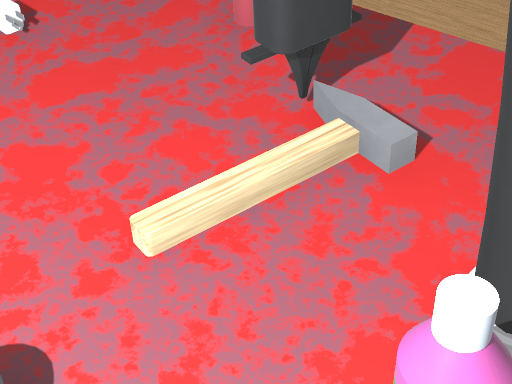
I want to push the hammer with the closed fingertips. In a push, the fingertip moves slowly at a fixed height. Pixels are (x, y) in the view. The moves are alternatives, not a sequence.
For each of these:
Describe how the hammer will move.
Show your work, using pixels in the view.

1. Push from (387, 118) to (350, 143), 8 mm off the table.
Center of mass: (353, 133)
Looking along the push, its line passes 2 mm left of the center of mass.
That leaves almost no lever to turn it.
Answer: It slides along with almost no turn.

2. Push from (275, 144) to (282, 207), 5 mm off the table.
Center of mass: (353, 133)
Looking along the push, its line passes 69 mm right of the center of mass.
Pushing on the right turns it counterclockwise.
Answer: It slides, and turns counterclockwise by about 25° (seen from above).

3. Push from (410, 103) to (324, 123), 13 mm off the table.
Center of mass: (353, 133)
Looking along the push, its line passes 26 mm right of the center of mass.
Pushing on the right turns it counterclockwise.
Answer: It slides, and turns counterclockwise by about 30° (seen from above).

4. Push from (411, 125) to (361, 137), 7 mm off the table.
Center of mass: (353, 133)
Looking along the push, its line passes 1 mm right of the center of mass.
That leaves almost no lever to turn it.
Answer: It slides along with almost no turn.

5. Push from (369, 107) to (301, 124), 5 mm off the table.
Center of mass: (353, 133)
Looking along the push, its line passes 43 mm right of the center of mass.
Pushing on the right turns it counterclockwise.
Answer: It slides, and turns counterclockwise by about 30° (seen from above).

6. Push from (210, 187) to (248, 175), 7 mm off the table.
Center of mass: (353, 133)
Looking along the push, its line passes 2 mm right of the center of mass.
That leaves almost no lever to turn it.
Answer: It slides along with almost no turn.

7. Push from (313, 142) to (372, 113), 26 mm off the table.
Center of mass: (353, 133)
Looking along the push, its line passes 1 mm right of the center of mass.
That leaves almost no lever to turn it.
Answer: It slides along with almost no turn.

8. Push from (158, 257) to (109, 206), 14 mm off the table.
Center of mass: (353, 133)
Looking along the push, its line passes 216 mm left of the center of mass.
Pushing on the left turns it clockwise.
Answer: It slides, and turns clockwise by about 10° (seen from above).
